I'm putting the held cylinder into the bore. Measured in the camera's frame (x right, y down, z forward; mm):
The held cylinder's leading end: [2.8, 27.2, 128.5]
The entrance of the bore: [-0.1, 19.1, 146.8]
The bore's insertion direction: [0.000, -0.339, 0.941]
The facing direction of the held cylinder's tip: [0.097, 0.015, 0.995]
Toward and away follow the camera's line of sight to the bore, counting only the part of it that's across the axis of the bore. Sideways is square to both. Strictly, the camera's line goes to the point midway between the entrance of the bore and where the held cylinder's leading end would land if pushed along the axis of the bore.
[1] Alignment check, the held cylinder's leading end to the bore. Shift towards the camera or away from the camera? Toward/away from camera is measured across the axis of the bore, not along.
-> Towards
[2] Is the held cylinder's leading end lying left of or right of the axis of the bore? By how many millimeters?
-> Right, 2.9 mm
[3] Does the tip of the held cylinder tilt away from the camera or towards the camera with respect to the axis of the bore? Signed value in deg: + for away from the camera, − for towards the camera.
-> 21
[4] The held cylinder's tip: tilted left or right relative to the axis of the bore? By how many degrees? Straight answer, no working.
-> Right, 5°
